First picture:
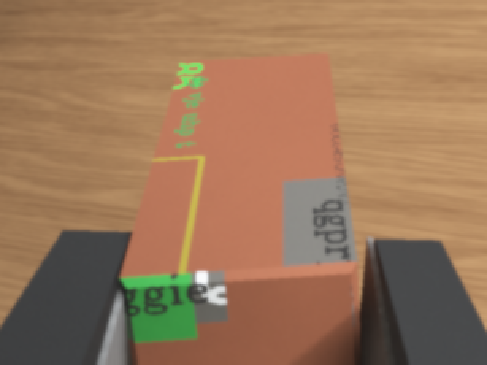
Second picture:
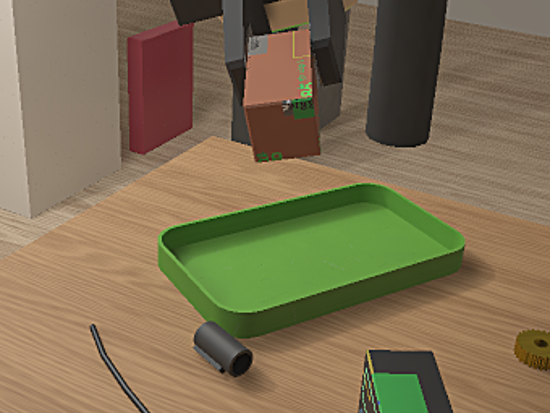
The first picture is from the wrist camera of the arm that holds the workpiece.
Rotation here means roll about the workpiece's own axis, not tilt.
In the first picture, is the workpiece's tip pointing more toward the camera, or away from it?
Away
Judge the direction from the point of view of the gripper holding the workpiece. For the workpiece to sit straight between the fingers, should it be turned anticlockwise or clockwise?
Clockwise
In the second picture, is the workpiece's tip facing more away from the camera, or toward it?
Toward
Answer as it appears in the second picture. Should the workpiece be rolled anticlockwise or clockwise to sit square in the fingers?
Anticlockwise
